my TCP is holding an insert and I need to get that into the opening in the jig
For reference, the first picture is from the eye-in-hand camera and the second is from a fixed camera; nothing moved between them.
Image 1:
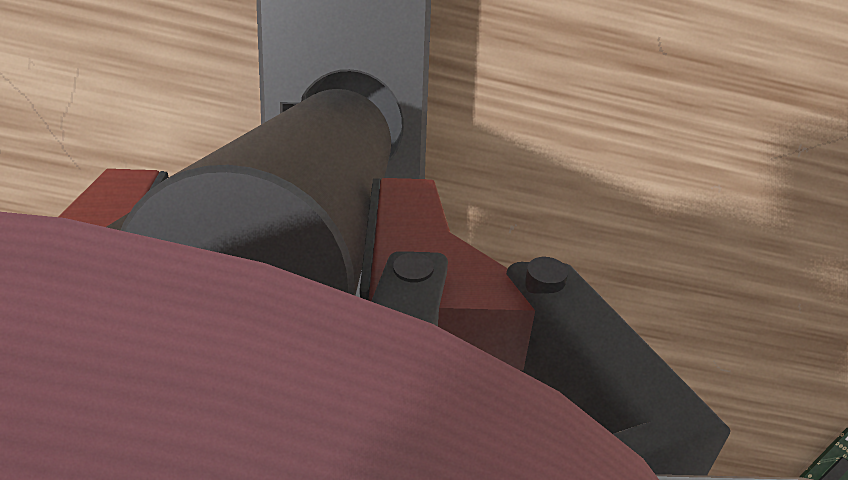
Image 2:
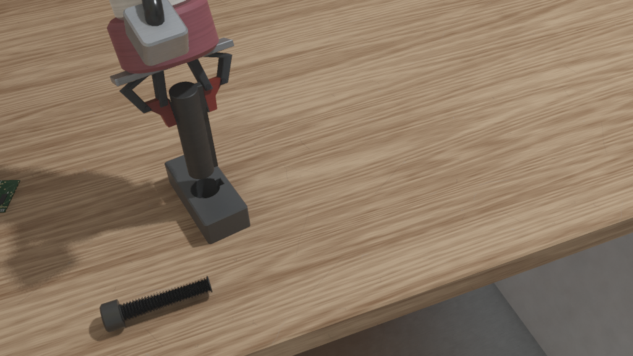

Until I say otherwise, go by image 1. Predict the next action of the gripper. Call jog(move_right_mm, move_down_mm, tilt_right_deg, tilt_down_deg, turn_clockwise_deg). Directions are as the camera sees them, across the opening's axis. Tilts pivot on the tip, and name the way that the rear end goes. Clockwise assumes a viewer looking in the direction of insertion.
jog(0.3, -1.1, 0, 0, 0)
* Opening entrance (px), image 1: (349, 125)
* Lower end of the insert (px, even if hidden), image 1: (339, 141)
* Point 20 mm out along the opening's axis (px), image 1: (341, 136)
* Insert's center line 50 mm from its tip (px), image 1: (305, 187)
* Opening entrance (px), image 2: (205, 187)
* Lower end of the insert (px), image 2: (201, 170)
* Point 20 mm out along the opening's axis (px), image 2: (201, 172)
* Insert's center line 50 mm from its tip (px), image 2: (192, 130)
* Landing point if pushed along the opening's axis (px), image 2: (205, 187)
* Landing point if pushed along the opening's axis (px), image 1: (348, 129)
